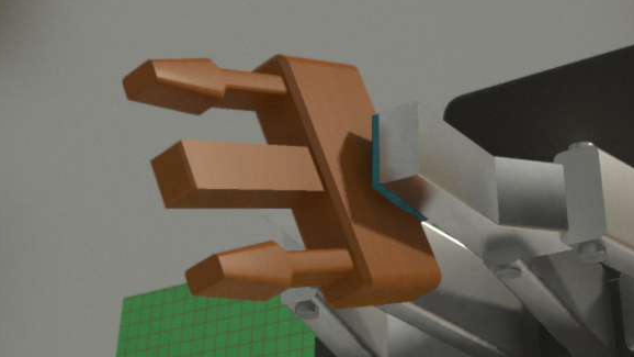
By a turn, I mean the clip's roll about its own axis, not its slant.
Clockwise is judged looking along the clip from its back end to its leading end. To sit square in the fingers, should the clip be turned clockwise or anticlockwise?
anticlockwise
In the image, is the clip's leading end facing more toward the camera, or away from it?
toward
